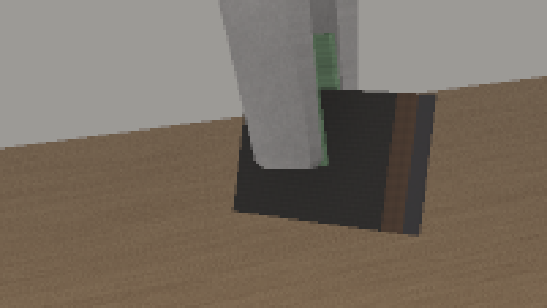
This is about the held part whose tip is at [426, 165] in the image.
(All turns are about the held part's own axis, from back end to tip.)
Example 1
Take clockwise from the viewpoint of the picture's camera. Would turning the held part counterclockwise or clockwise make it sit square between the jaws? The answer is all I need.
Counterclockwise
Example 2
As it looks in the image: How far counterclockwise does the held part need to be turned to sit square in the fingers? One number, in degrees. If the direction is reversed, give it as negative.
+16
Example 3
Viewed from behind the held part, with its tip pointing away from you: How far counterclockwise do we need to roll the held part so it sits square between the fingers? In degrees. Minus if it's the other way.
-16
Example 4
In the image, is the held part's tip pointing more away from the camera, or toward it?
Toward
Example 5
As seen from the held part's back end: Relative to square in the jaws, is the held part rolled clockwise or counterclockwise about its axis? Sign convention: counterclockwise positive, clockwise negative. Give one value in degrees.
+16
